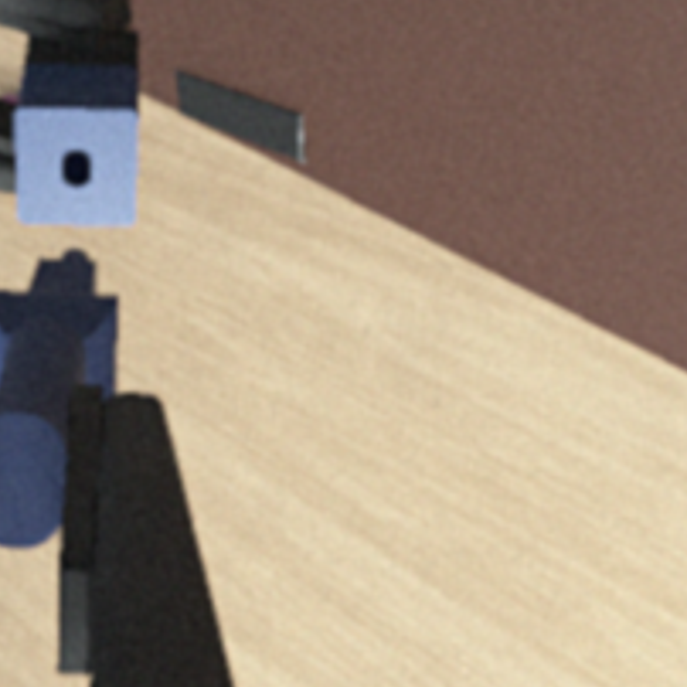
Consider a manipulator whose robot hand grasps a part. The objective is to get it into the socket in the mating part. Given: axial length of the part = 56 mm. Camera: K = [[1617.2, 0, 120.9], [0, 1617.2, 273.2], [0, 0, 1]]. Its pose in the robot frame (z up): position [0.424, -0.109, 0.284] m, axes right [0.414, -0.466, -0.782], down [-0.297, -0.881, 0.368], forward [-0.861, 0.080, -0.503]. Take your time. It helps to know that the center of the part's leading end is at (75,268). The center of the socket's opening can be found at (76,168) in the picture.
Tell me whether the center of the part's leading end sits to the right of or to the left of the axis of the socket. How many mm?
1 mm right

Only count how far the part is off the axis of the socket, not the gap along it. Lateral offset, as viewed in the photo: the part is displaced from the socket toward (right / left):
Right

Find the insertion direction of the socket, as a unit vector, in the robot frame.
[-0.54, 0.56, -0.64]

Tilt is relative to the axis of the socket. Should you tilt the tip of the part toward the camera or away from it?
toward

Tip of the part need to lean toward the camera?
Yes

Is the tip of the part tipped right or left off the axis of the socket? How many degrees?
3.2 degrees right

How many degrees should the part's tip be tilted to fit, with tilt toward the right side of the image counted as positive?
-3.2°

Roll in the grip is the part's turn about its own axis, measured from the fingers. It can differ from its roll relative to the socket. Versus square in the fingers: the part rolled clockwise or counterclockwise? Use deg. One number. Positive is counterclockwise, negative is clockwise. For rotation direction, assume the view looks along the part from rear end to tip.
-0.3

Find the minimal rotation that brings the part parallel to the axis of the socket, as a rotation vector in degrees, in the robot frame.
[9, -7, -14]

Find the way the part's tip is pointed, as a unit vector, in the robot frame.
[-0.72, 0.30, -0.62]

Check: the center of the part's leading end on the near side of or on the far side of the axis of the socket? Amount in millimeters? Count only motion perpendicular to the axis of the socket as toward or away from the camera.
6 mm to the near side

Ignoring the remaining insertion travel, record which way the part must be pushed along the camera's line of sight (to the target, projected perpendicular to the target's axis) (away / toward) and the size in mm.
Away, 6 mm

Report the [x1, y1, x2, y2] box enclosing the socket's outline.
[61, 149, 92, 187]

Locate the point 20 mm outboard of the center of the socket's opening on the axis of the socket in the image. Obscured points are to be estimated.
(69,259)

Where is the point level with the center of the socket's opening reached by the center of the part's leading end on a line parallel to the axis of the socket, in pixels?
(85,126)
